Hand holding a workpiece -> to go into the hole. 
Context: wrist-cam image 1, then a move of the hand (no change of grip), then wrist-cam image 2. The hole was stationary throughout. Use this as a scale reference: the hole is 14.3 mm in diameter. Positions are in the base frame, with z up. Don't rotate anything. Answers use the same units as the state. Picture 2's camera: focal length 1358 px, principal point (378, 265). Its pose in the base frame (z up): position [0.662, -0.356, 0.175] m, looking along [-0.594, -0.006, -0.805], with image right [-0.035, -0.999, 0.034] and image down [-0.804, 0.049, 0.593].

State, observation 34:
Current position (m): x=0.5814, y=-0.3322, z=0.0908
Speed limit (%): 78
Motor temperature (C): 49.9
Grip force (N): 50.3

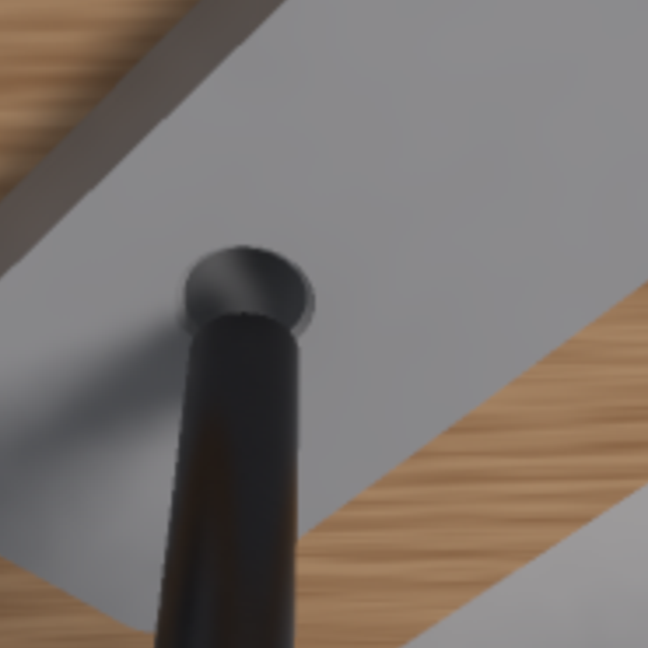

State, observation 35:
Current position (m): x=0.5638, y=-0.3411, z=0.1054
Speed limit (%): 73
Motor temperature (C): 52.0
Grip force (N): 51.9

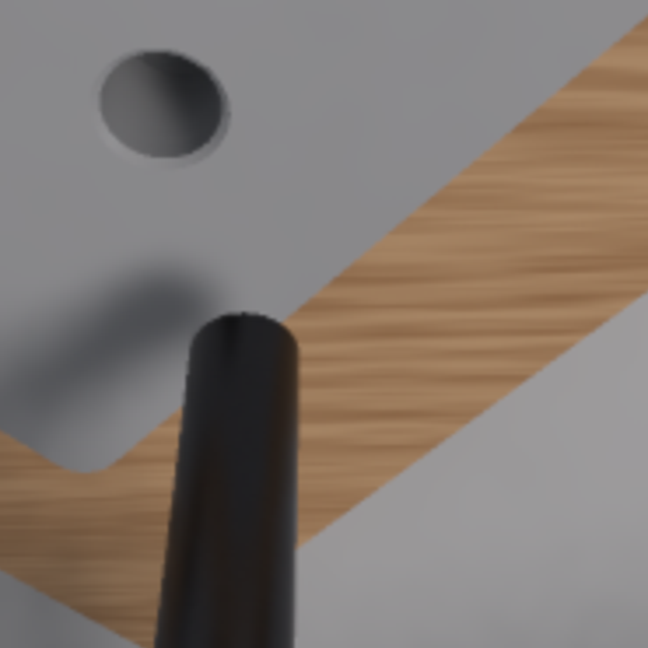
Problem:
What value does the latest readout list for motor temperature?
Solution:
52.0 C
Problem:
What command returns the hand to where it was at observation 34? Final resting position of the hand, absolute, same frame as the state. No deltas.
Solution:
x=0.5814, y=-0.3322, z=0.0908
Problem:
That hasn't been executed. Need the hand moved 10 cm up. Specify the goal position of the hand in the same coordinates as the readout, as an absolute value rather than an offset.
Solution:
x=0.5638, y=-0.3411, z=0.2054
